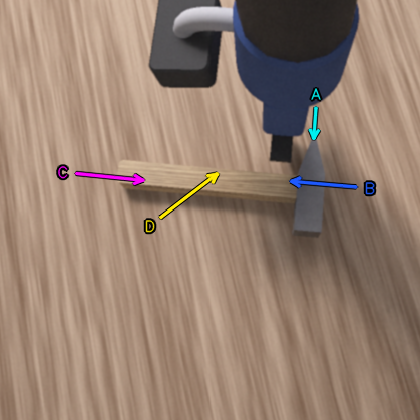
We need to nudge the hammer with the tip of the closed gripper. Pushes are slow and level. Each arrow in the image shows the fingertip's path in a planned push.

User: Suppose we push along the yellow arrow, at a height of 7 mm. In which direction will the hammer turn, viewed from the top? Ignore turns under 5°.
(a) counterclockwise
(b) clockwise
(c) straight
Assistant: b
